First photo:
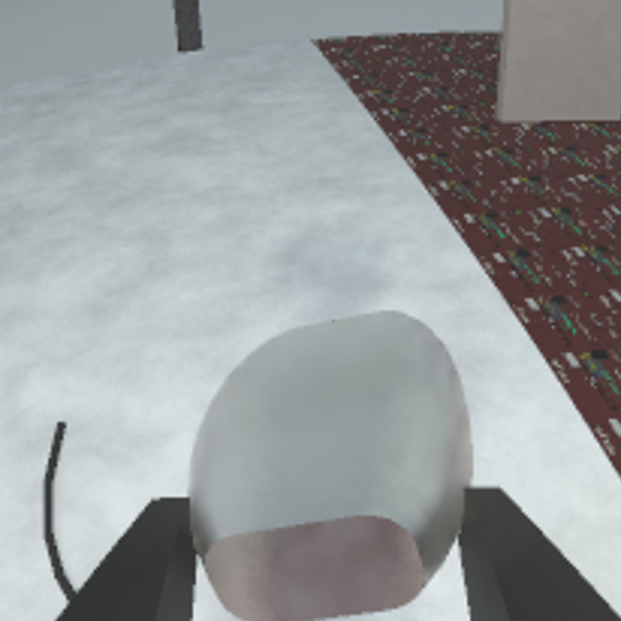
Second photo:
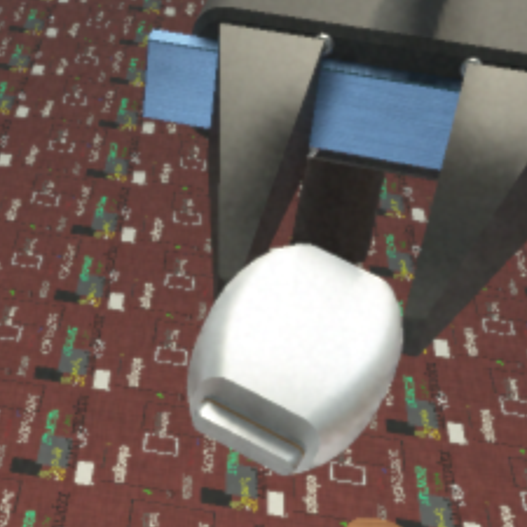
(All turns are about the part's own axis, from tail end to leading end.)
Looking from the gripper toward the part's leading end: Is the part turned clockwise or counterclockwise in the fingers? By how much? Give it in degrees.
14° counterclockwise
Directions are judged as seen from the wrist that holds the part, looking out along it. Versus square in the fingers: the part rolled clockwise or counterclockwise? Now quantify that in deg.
14° counterclockwise
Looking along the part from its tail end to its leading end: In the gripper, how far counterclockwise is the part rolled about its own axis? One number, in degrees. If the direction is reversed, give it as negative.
14
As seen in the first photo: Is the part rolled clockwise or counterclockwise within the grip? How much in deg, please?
14° counterclockwise
